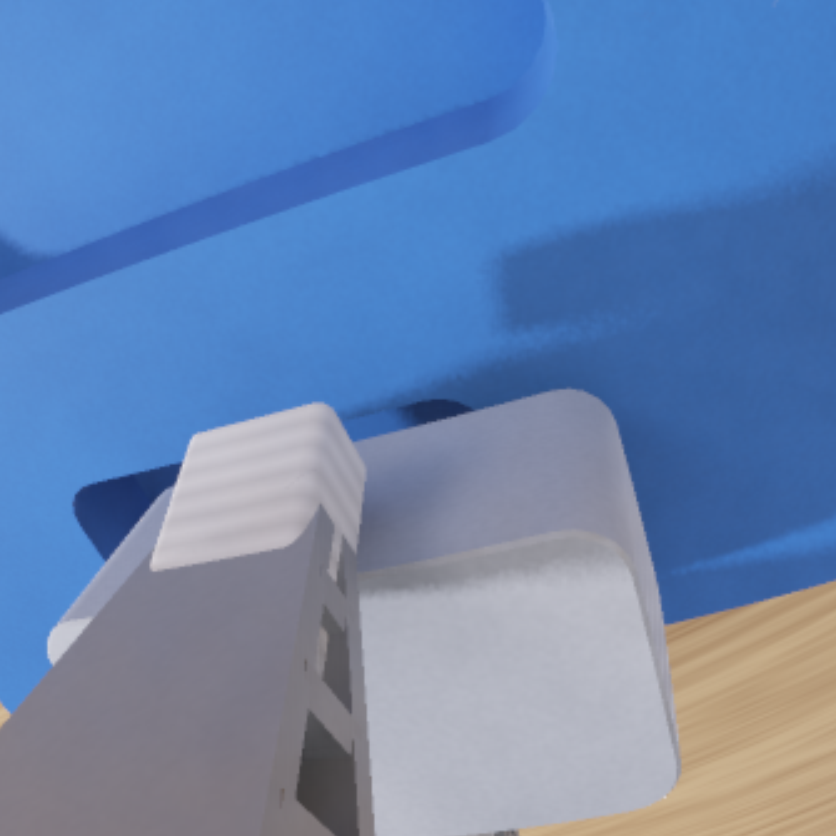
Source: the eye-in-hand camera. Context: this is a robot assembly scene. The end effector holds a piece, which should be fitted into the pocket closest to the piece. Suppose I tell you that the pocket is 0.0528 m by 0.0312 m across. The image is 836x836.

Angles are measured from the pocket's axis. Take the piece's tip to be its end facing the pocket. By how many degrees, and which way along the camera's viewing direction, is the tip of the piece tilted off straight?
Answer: 9° away from the camera
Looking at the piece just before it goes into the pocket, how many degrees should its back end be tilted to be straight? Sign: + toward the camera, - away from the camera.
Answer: -9°
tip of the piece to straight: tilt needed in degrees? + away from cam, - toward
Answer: -9°
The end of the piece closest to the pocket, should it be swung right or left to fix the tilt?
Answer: It should be swung left.
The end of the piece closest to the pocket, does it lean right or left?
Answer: It leans right.
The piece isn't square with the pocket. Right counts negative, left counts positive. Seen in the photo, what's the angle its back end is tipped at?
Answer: 5°
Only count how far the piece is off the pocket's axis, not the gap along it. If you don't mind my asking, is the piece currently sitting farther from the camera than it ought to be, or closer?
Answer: closer
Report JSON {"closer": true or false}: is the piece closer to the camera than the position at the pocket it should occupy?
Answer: {"closer": true}
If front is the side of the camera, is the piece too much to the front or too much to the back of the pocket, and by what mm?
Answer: Too much to the front, 6.7 mm.
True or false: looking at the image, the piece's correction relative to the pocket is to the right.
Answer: False
